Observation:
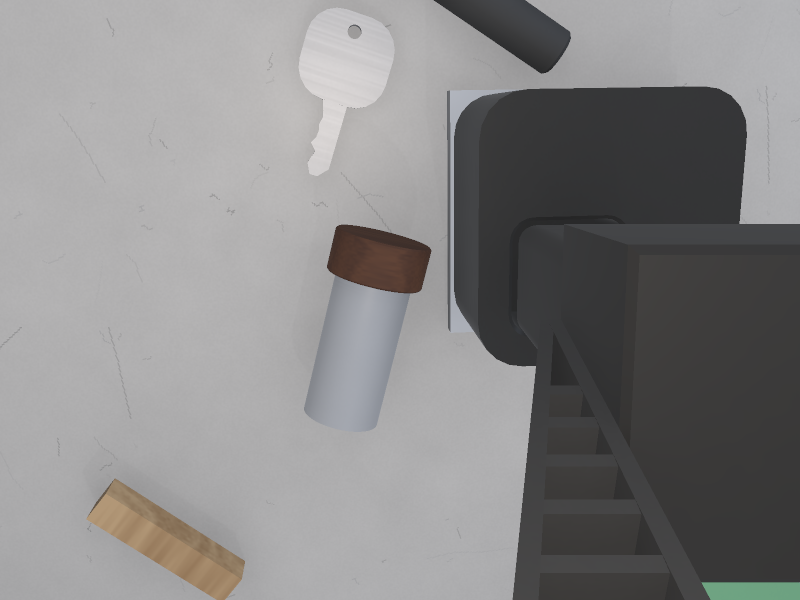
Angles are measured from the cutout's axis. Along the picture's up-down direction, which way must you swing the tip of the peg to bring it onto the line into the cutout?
Upward
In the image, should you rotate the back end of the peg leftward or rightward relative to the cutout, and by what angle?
Rightward, 5°
